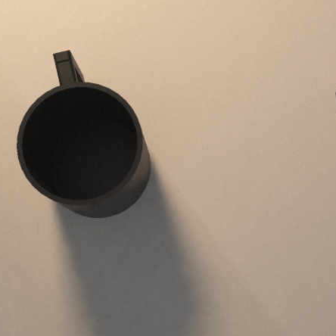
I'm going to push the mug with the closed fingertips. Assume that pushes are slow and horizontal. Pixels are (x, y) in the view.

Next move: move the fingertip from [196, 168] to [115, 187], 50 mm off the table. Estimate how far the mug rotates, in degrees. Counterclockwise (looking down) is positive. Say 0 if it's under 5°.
-36
